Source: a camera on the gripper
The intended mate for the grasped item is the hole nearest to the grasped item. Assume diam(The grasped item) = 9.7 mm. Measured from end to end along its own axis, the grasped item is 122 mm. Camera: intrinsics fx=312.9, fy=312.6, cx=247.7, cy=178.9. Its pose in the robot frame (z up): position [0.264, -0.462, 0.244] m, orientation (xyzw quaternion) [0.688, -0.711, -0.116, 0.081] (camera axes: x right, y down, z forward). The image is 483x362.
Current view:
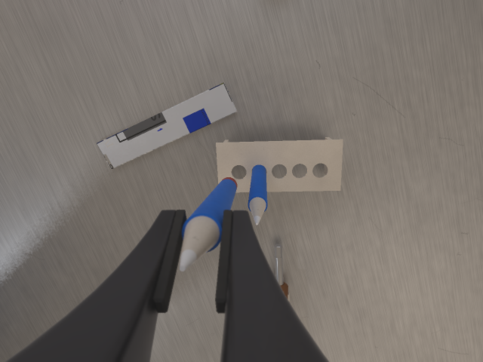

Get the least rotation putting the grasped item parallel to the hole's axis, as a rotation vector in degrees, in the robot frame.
[-3, -11, 0]
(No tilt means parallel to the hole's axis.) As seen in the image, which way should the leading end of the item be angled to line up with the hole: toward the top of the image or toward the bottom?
top
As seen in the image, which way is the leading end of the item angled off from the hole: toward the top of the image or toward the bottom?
bottom
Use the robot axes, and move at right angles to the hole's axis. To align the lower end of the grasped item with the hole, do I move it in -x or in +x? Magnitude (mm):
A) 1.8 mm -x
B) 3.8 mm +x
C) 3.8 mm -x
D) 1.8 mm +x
C
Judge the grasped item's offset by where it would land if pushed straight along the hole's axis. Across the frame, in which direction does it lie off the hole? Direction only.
left
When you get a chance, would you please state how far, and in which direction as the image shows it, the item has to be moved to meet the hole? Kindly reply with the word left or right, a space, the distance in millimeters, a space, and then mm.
right 2.6 mm
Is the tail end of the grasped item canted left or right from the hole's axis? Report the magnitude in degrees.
Right, 2 deg
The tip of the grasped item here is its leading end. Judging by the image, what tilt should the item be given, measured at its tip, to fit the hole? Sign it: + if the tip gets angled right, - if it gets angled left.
2°
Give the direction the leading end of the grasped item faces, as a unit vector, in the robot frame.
[-0.18, 0.05, -0.98]
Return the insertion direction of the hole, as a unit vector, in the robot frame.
[0.00, 0.00, -1.00]
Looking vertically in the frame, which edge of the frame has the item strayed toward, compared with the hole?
The top edge
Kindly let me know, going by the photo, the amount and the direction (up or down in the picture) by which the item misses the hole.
Up, 3.7 mm
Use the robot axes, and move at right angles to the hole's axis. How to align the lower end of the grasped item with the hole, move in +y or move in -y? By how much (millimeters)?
-y, 2.4 mm
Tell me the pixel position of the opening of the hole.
[238, 172]
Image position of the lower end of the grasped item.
[228, 185]
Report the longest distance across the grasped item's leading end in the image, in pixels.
14 px
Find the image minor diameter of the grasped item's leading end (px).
14 px
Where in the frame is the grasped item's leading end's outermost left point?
[221, 185]
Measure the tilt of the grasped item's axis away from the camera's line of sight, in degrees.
7 deg
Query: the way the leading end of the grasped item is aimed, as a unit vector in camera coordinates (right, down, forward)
[0.00, -0.09, 1.00]
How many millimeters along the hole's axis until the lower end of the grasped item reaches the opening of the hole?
Unclear at this size: roughly 35 to 58 mm. A closer look would settle it.
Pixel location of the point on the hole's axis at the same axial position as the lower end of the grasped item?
[233, 192]
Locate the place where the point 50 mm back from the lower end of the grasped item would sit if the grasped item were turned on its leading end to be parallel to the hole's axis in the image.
[215, 222]
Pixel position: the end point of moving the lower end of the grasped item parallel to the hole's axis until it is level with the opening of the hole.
[235, 167]
